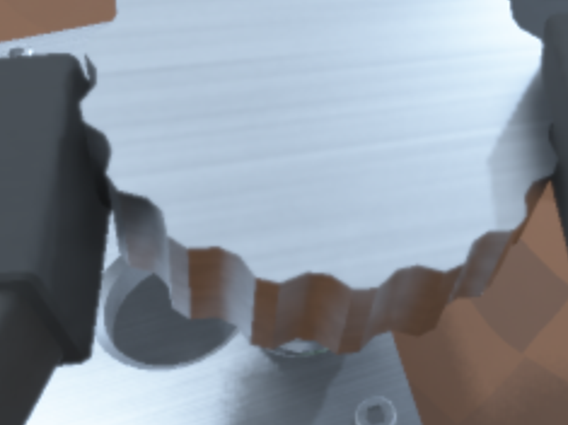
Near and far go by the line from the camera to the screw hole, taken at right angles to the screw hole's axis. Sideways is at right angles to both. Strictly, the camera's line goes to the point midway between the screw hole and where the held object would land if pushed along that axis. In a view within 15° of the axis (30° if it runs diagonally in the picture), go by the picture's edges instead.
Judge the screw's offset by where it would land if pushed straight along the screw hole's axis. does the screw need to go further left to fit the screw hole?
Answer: yes
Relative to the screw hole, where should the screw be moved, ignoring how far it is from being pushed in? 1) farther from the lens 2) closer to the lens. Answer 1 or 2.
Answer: 1
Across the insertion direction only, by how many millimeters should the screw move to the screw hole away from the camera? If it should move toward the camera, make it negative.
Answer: +8.5 mm
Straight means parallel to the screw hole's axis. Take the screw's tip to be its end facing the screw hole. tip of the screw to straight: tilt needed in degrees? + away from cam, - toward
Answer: -8°
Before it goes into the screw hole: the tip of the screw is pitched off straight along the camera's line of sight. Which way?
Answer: Away from the lens
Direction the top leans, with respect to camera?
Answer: Toward the camera.
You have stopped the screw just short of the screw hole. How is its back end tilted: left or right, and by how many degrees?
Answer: Right, 9°
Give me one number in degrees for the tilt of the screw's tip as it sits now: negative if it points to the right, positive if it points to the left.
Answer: +9°
